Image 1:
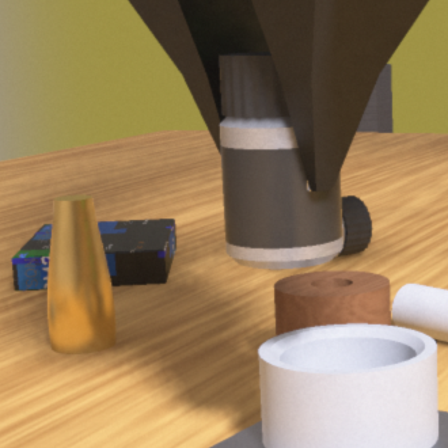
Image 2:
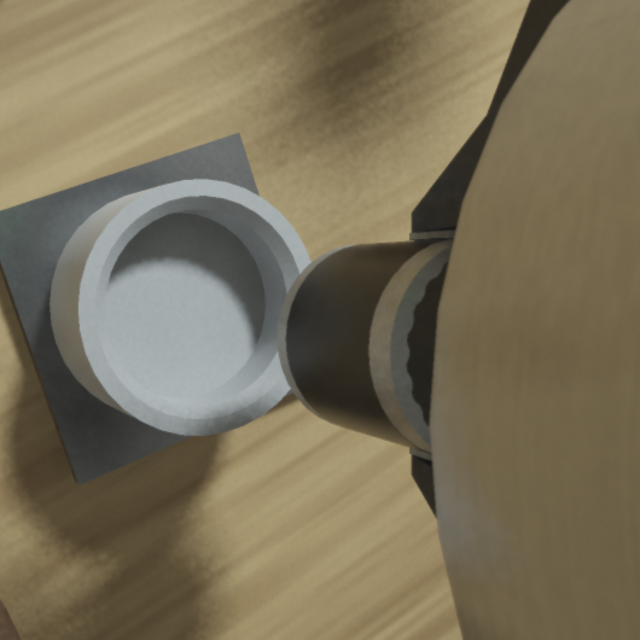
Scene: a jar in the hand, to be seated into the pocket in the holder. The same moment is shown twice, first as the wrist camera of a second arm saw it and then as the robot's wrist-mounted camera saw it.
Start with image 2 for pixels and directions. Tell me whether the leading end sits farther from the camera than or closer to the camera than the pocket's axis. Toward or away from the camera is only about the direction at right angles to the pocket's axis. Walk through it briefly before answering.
Image 2: leading end at (352, 335), pocket at (203, 307)
Image 1: leading end at (285, 258), pocket at (347, 347)
Let g be the gap along the axis, d the offset away from image 2's camera, and s the offset downward in image 2
s ≈ 1.7 mm
In image 2 it looks 20.3 mm out along the axis: 0.36 g + 0.93 d - 0.02 s = 20.3
In image 1 it looks 18.9 mm out along the axis: 0.96 g - 0.15 d + 0.23 s = 18.9
Solving: g = 21.4 mm, d = 13.6 mm
=> Farther
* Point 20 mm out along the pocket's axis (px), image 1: (344, 257)
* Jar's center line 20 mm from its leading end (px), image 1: (280, 163)
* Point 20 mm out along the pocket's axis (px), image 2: (258, 312)
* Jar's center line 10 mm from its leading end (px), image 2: (393, 340)
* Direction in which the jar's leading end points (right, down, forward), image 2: [-0.33, 0.00, 0.94]
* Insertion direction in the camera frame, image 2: [-0.33, 0.00, 0.94]
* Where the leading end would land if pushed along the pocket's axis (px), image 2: (283, 327)
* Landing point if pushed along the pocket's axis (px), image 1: (289, 356)
